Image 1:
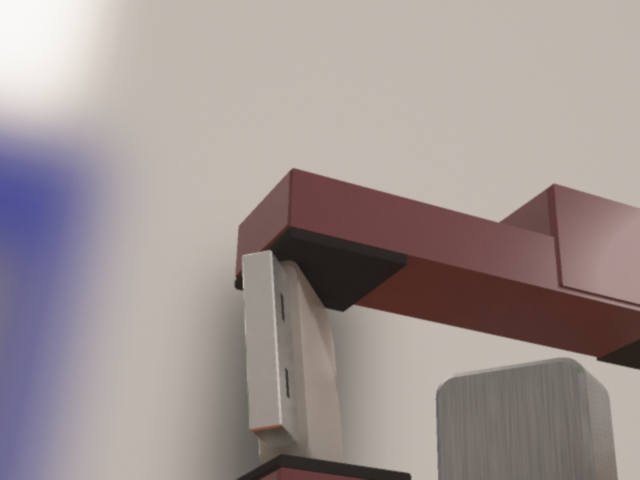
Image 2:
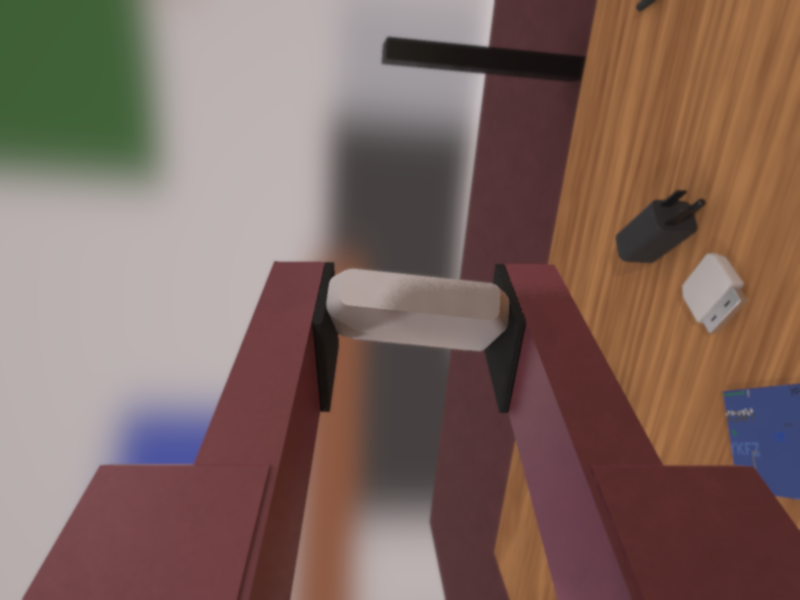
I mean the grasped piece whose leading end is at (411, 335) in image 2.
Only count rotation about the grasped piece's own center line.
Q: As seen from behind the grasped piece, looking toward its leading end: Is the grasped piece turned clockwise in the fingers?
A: Yes
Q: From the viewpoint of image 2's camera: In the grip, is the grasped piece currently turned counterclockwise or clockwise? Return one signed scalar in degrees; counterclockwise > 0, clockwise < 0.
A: -6
